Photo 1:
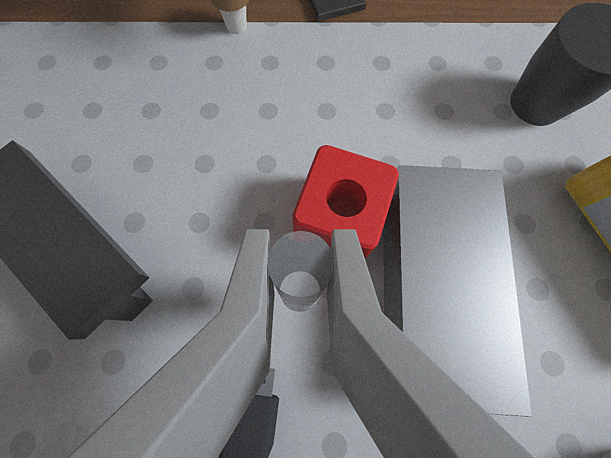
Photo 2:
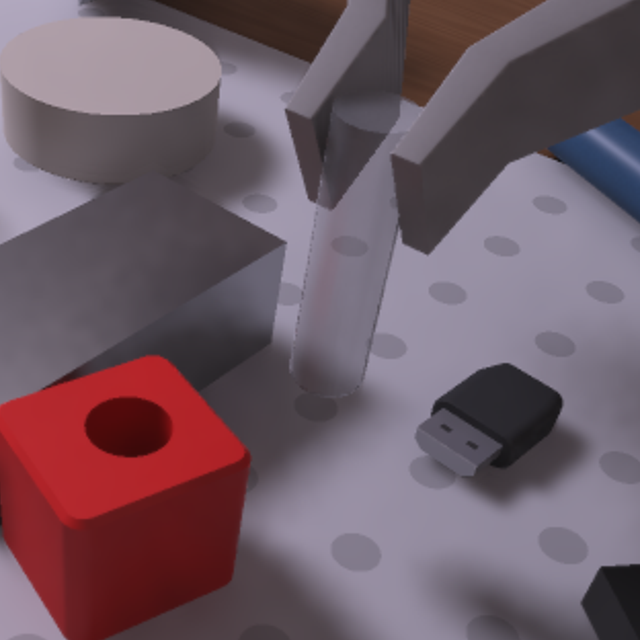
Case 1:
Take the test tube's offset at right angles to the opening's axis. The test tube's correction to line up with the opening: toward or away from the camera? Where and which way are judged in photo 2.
Toward
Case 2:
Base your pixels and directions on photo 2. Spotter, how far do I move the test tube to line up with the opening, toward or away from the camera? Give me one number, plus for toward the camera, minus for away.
+18 mm
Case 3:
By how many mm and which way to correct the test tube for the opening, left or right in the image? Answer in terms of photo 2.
30 mm left
